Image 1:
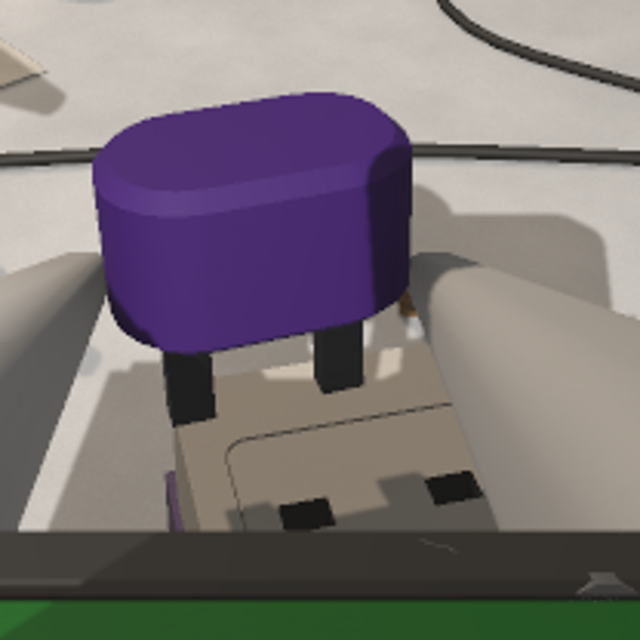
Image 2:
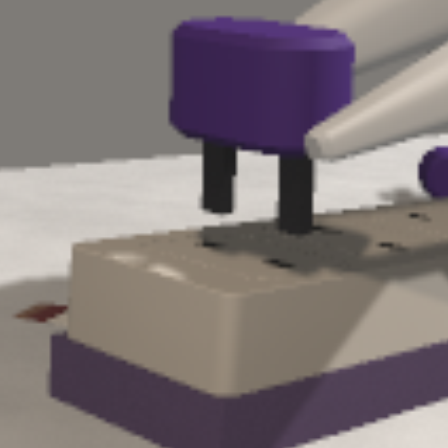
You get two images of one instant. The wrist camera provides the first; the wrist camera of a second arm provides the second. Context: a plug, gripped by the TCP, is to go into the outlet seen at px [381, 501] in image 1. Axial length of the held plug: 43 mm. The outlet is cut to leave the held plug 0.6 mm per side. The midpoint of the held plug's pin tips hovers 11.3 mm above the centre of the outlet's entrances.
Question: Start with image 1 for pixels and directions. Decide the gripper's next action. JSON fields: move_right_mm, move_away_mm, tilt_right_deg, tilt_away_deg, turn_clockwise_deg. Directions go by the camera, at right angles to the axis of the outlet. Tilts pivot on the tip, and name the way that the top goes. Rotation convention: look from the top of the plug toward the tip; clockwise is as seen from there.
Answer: {"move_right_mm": 17.0, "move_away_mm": -7.3, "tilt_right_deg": 3, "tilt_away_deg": -5, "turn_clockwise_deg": 2}
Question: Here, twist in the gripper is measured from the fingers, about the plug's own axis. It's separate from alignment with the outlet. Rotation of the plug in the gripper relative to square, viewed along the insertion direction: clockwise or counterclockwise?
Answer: Counterclockwise
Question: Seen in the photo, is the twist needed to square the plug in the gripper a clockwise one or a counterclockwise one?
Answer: It's a clockwise twist.
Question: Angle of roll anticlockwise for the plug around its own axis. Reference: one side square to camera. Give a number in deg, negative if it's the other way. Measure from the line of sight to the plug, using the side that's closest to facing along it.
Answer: 13
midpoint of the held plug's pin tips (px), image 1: [266, 400]
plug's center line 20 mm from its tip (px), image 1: [259, 285]
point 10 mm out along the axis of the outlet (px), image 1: [385, 452]
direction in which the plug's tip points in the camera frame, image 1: [0.05, 0.89, 0.46]
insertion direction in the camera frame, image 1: [0.00, 0.85, 0.53]
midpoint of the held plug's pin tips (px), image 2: [255, 222]
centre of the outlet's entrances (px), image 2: [243, 254]
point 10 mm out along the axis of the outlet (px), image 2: [247, 212]
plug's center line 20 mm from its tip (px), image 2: [258, 132]
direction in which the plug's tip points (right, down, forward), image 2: [-0.03, 0.97, 0.22]
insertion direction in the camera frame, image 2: [-0.08, 0.99, 0.13]
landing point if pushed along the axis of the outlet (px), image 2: [251, 273]
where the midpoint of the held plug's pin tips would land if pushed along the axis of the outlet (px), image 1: [266, 454]
